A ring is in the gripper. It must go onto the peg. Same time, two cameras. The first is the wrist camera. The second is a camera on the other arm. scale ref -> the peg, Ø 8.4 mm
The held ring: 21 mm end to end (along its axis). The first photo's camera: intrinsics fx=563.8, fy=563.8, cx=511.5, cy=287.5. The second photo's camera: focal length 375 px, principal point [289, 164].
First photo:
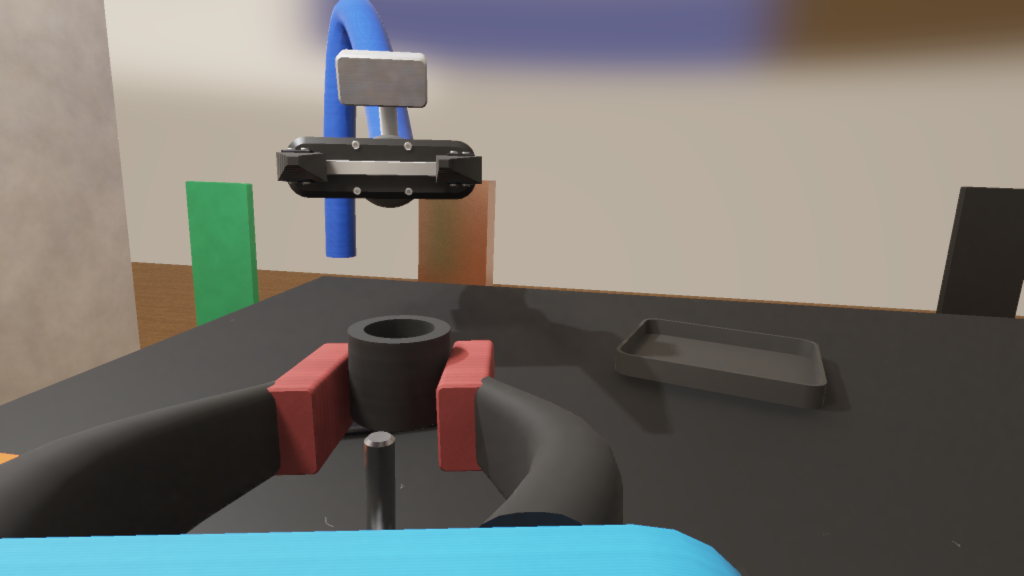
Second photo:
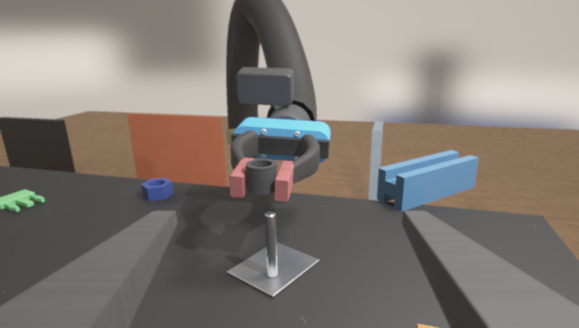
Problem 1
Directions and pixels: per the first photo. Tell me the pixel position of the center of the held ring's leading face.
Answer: [401, 410]

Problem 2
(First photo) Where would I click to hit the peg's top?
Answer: [379, 436]

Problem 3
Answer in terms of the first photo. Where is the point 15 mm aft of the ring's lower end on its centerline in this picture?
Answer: [400, 353]

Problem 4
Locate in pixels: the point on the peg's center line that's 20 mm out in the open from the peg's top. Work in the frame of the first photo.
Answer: [378, 368]

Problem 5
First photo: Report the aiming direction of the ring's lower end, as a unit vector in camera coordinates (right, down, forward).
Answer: [-0.03, 0.98, 0.21]

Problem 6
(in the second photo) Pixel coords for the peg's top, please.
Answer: [270, 213]

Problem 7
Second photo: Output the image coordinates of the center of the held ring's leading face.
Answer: [262, 188]

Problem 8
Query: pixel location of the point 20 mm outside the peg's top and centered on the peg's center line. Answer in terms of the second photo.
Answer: [269, 189]

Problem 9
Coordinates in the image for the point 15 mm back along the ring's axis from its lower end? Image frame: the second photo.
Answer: [261, 171]

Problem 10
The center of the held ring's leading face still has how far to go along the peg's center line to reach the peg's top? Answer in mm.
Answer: 14 mm

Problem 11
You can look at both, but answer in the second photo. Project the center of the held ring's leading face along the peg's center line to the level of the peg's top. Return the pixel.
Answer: [262, 205]

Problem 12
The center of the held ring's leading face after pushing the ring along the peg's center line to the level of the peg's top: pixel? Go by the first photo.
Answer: [401, 462]

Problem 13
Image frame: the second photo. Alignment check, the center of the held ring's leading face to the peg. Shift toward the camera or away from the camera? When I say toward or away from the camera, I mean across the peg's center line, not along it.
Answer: toward

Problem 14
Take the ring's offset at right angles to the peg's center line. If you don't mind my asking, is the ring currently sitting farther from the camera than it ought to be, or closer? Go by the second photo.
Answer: farther
